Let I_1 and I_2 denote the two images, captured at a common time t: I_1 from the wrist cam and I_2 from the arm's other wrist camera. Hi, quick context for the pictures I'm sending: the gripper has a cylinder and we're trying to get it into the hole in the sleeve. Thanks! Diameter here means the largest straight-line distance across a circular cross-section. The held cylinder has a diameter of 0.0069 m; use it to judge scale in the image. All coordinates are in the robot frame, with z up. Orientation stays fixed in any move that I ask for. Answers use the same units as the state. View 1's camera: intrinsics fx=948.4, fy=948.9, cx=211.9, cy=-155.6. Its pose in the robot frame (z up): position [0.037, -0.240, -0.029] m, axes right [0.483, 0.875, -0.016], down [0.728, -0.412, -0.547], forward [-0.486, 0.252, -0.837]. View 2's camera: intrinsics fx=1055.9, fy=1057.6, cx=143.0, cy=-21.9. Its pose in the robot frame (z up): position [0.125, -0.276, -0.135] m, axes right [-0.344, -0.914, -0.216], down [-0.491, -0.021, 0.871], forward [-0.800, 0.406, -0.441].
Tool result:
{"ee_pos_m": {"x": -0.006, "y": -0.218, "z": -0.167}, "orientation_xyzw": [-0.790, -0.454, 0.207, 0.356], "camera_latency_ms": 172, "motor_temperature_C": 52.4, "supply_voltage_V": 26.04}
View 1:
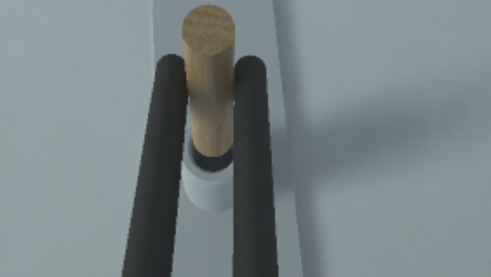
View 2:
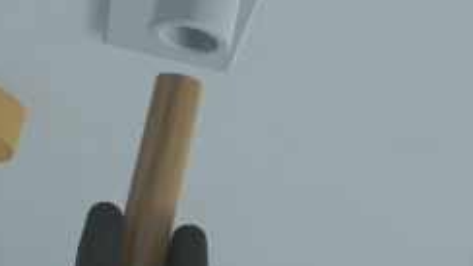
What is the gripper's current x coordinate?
-0.006

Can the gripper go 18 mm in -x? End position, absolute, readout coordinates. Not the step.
{"x": -0.024, "y": -0.218, "z": -0.167}
